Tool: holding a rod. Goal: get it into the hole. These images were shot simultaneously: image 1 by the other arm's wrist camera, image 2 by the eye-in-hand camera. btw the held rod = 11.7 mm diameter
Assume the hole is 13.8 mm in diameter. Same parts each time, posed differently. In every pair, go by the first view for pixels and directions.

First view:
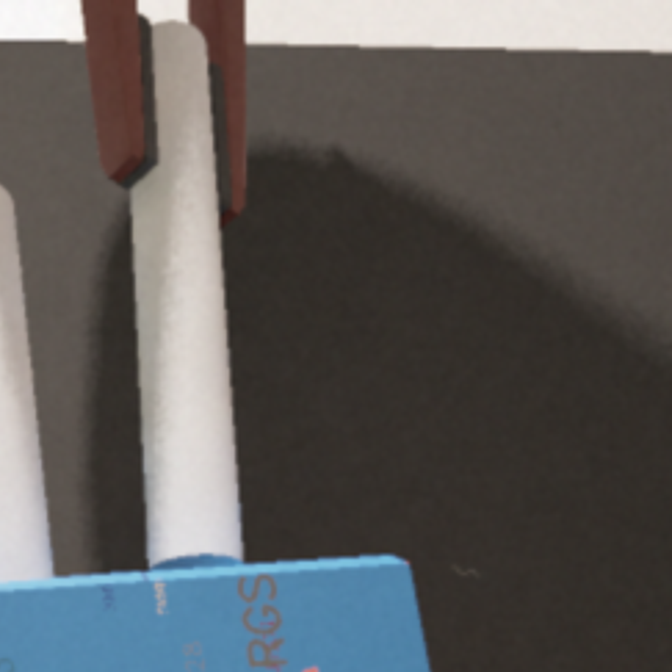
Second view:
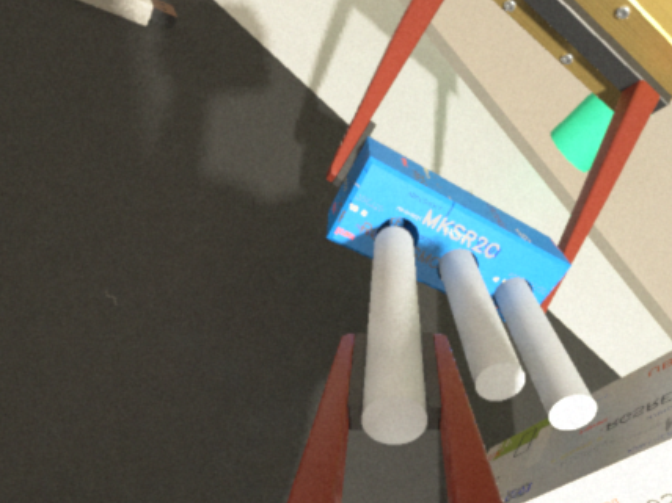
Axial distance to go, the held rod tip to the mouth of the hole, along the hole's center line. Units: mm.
5.2 mm

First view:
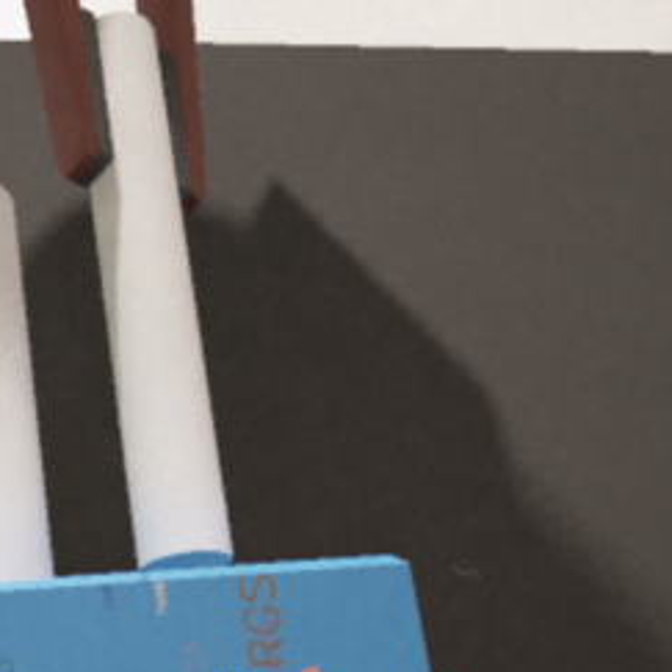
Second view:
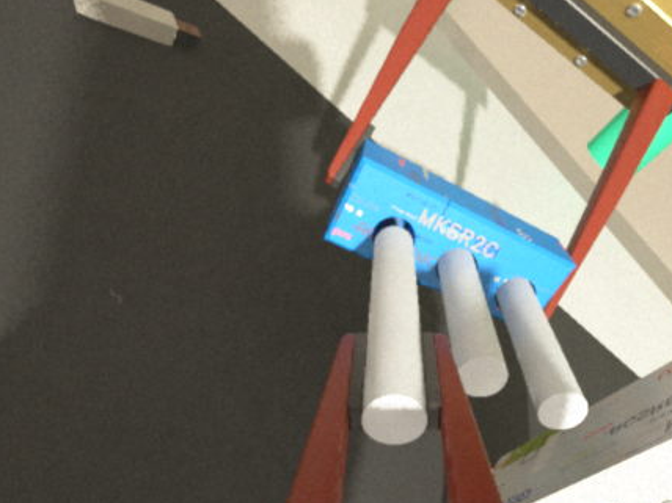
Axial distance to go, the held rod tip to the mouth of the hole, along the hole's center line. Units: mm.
5.6 mm

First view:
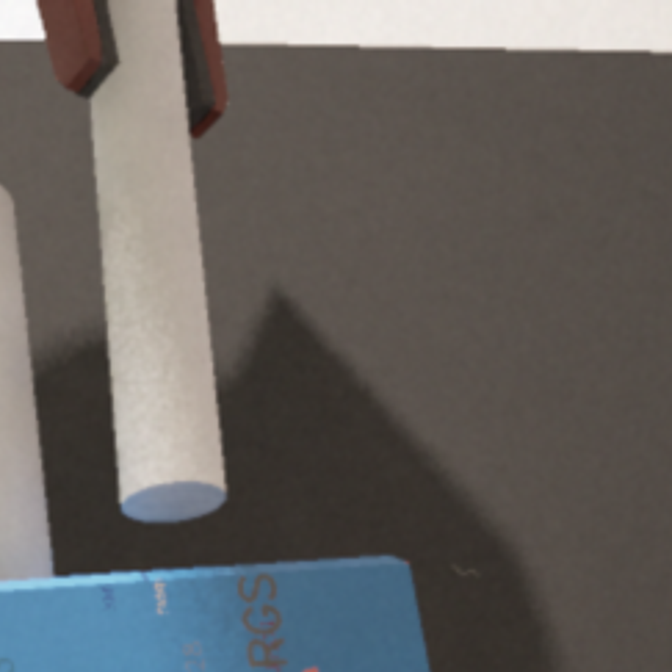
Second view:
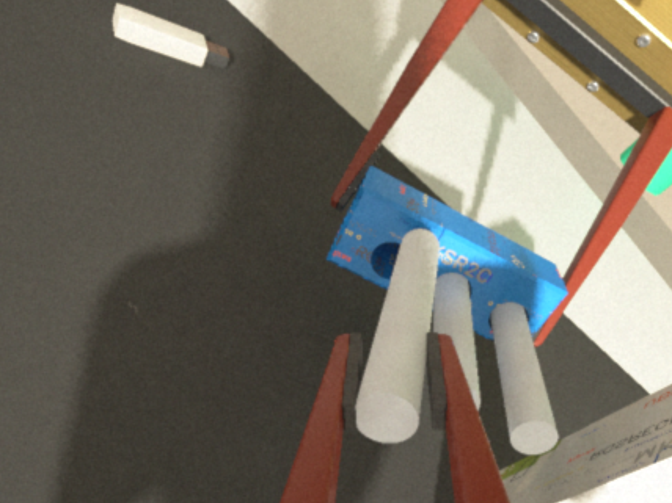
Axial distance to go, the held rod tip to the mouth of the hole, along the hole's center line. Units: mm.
9.2 mm

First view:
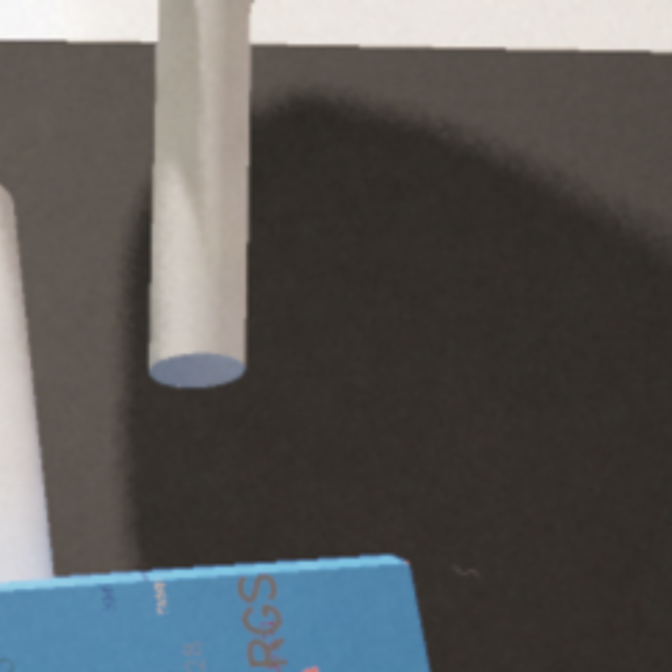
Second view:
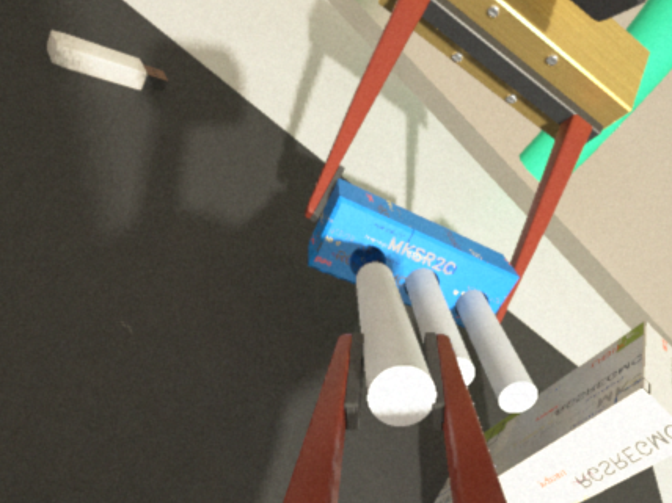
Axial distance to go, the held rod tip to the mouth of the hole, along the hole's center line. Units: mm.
28.9 mm
